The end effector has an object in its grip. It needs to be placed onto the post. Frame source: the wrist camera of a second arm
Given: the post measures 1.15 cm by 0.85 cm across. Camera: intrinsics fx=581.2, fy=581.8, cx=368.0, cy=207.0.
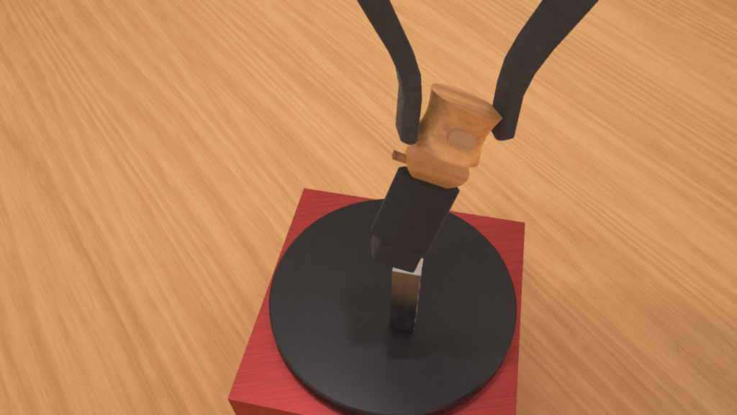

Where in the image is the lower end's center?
[391, 257]
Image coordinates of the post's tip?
[408, 262]
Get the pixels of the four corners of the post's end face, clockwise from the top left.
[399, 255], [418, 258], [416, 268], [397, 265]
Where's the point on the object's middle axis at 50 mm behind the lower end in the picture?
[444, 148]
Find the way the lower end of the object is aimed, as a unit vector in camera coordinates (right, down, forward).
[-0.36, 0.82, 0.45]
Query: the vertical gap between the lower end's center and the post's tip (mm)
5.5 mm
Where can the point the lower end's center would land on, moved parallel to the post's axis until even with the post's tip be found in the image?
[391, 264]
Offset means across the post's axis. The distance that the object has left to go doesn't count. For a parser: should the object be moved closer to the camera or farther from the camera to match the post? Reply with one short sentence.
It should be moved farther from the camera.
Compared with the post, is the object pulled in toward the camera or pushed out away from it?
Pulled in
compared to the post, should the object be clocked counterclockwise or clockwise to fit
clockwise
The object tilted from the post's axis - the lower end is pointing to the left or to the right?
left
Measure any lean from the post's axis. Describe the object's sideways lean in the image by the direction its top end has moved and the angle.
Right, 19°
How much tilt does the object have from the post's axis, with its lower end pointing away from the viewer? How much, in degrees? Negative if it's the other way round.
-24
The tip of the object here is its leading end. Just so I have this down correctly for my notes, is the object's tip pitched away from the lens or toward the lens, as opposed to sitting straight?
Toward
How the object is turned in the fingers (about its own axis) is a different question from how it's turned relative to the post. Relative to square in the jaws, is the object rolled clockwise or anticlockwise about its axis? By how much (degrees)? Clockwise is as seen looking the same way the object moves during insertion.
clockwise, 6°
